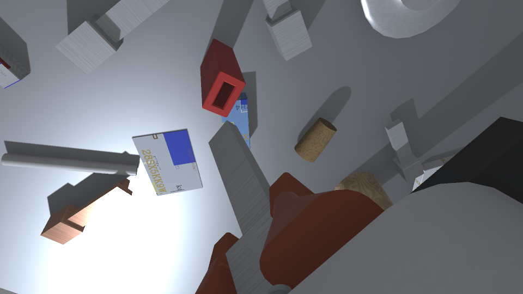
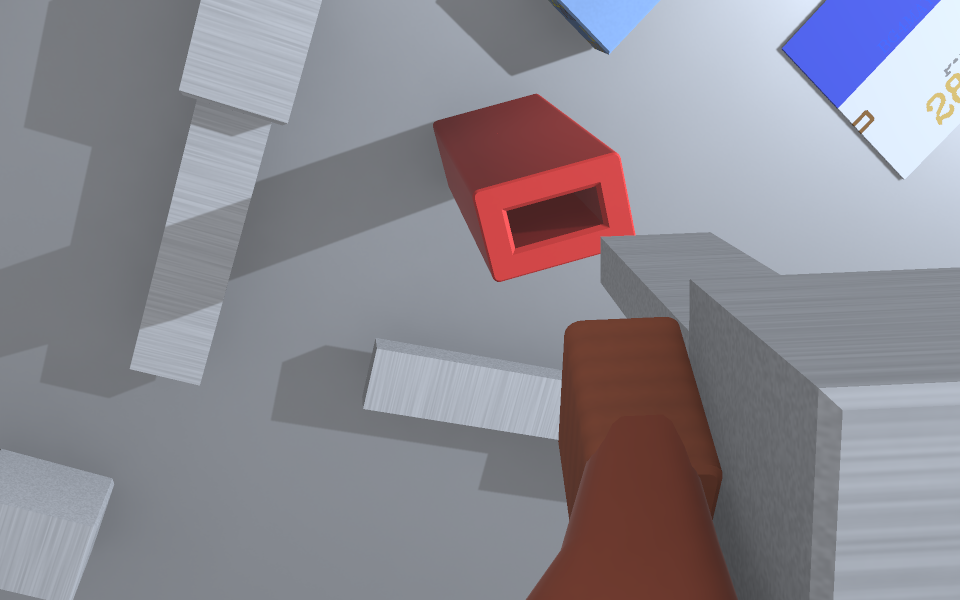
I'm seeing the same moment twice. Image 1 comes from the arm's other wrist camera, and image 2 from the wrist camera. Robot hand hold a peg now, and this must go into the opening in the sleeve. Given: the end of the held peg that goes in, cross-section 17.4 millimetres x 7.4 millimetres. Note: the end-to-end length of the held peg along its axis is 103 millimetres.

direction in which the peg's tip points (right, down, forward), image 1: [-0.35, -0.58, 0.73]
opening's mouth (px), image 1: (223, 95)
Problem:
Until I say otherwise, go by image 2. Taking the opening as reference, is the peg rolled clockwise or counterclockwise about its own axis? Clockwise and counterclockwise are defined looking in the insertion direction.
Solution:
clockwise
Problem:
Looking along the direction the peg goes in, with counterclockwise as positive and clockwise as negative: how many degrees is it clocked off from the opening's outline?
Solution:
-12.3°
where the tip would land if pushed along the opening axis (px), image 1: (218, 106)
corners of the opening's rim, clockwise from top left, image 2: (506, 212), (596, 187), (604, 224), (516, 249)
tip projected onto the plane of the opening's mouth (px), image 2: (601, 204)
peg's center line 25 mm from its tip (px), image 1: (234, 160)
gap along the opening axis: 33.4 mm
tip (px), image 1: (222, 134)
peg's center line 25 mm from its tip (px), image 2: (694, 291)
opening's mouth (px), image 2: (556, 218)
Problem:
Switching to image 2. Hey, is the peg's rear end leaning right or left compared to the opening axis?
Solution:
left
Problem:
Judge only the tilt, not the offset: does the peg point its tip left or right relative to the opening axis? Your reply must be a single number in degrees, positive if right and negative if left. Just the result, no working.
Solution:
+6.1
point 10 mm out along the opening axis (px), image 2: (568, 233)
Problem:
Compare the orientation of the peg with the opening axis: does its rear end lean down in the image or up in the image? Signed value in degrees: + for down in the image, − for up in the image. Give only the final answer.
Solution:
-7.1
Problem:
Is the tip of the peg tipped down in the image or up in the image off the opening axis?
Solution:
down
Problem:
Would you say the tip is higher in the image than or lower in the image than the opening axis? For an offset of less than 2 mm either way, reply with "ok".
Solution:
higher
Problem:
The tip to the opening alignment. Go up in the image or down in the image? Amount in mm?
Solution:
2.4 mm down
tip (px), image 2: (655, 257)
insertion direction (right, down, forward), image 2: [-0.14, -0.34, 0.93]
